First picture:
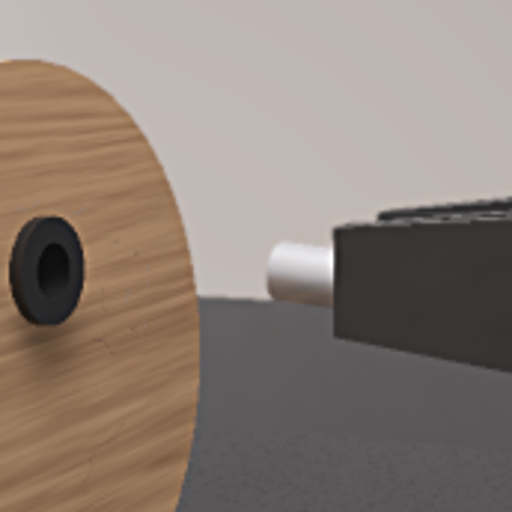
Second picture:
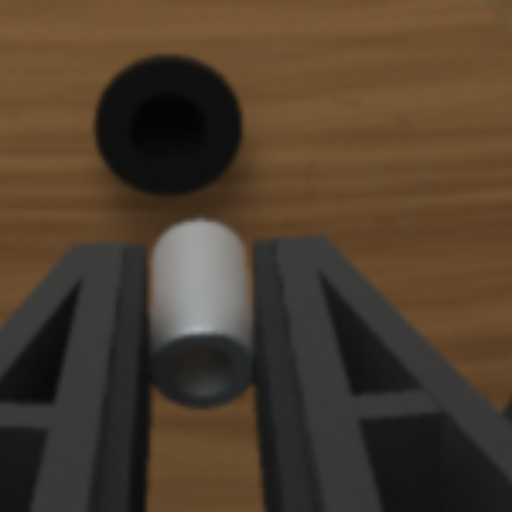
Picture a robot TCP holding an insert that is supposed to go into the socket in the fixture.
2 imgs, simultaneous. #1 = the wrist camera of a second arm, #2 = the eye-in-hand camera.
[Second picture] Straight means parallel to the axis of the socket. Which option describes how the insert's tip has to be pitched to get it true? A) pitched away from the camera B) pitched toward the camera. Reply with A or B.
A
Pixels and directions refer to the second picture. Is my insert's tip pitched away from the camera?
No.
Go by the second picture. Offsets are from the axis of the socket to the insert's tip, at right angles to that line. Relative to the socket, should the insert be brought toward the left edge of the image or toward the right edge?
It should be brought toward the left edge.
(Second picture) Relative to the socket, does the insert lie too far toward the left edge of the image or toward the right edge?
It lies too far toward the right edge.
